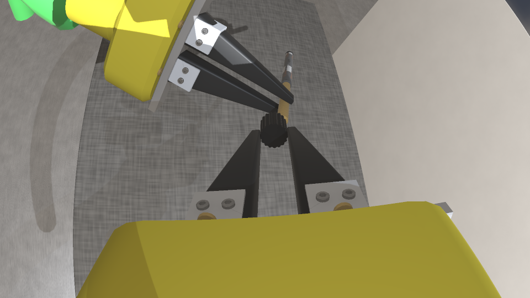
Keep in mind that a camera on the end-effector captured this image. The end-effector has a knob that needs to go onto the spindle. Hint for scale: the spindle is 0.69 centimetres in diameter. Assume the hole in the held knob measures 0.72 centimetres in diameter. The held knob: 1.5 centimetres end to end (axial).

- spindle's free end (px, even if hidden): [282, 121]
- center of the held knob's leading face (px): [273, 123]
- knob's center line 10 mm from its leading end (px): [273, 131]
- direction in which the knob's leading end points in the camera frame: [0.01, -0.52, 0.85]
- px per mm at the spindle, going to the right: 1.7
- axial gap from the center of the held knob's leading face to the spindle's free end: 7 mm
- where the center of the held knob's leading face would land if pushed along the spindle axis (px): [274, 117]
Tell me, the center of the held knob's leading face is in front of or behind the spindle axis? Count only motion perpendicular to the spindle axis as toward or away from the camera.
in front
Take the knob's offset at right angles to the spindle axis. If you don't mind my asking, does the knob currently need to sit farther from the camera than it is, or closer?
farther
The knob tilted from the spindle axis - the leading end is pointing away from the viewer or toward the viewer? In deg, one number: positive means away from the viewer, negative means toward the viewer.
+2
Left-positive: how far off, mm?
5 mm
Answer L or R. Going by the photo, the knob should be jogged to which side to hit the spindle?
R
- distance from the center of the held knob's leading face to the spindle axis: 5 mm
